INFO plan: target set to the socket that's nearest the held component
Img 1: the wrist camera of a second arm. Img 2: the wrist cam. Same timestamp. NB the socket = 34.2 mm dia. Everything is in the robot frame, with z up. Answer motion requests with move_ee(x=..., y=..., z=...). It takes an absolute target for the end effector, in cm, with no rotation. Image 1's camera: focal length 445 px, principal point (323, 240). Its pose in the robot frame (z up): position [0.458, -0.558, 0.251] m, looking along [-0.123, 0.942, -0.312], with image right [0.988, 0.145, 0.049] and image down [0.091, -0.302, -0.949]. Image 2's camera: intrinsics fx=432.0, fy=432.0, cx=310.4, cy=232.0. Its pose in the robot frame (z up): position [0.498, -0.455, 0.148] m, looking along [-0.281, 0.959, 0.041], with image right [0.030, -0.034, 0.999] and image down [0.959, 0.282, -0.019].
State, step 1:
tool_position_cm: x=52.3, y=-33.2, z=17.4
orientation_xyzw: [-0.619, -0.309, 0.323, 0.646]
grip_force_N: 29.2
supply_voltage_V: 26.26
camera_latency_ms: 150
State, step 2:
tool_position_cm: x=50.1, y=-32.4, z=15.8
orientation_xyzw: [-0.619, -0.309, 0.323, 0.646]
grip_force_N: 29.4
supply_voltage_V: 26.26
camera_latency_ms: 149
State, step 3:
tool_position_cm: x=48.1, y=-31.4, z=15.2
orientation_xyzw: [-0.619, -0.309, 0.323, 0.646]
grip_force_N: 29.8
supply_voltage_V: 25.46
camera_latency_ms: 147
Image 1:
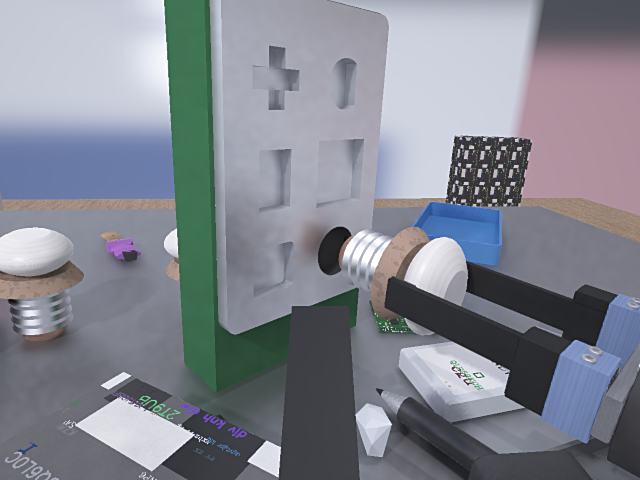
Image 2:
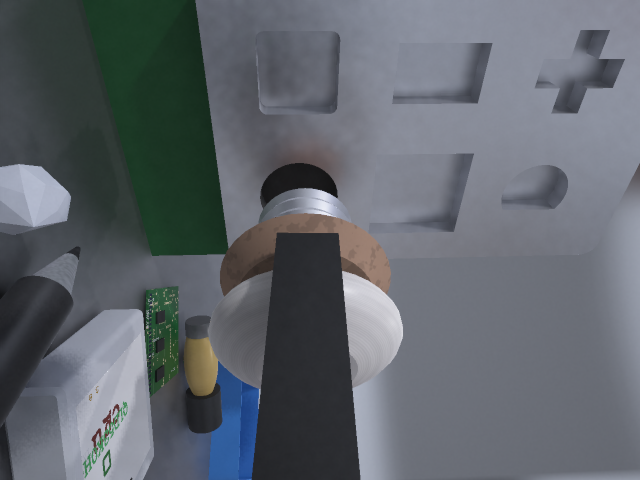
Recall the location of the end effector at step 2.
x=50.1, y=-32.4, z=15.8
